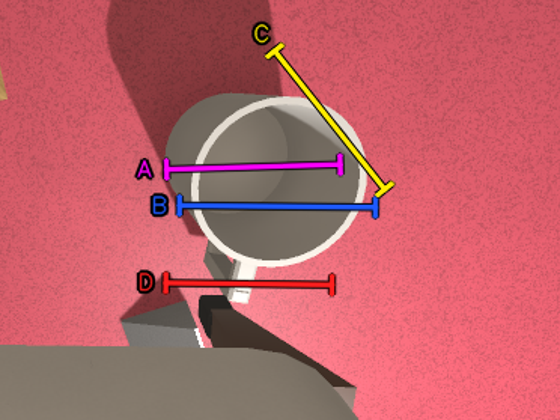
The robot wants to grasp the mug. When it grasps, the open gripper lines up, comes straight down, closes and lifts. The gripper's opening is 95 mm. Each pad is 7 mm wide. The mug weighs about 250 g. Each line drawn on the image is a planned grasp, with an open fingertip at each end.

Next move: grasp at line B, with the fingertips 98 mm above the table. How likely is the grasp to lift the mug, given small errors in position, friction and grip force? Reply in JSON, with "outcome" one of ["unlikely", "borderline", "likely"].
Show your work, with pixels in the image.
Open fingertips: (179, 205) and (375, 207)
Way in: clear.
Between the pads: nothing. They close 4 mm short of it.
Answer: {"outcome": "unlikely"}
